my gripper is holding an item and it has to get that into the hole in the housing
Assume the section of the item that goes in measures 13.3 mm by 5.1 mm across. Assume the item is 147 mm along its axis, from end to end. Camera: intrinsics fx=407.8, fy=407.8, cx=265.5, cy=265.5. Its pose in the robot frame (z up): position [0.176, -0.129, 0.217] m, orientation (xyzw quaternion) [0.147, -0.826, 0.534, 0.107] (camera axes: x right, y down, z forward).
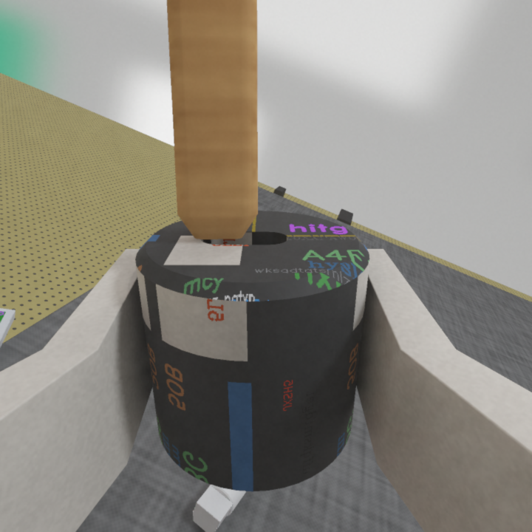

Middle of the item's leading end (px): (218,237)
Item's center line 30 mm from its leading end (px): (213,40)
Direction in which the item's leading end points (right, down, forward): [0.00, 0.97, 0.24]
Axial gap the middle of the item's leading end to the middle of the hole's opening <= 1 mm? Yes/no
Yes
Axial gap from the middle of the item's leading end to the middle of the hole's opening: 0.4 mm
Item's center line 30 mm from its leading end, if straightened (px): (208,33)
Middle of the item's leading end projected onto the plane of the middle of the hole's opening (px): (218,239)
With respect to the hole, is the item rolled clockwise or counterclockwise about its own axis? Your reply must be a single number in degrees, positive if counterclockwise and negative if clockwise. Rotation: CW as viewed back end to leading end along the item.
+2
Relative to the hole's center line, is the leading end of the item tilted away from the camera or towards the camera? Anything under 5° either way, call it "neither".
Towards
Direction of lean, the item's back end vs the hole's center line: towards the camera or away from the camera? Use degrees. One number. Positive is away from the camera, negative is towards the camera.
+9
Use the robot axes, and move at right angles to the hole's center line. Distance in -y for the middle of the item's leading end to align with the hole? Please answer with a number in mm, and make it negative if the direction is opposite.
+1.5
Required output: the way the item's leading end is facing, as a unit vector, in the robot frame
[-0.35, 0.15, -0.92]
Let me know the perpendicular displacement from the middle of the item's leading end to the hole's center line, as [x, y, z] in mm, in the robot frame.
[-3.9, -1.5, 1.4]
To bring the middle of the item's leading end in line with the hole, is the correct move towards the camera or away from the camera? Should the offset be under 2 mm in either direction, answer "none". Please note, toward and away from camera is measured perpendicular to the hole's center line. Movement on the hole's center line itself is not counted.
none
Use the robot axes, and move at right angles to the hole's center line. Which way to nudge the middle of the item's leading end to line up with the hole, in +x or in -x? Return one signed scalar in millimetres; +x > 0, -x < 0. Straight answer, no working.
-3.9
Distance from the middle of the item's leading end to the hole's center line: 4.4 mm
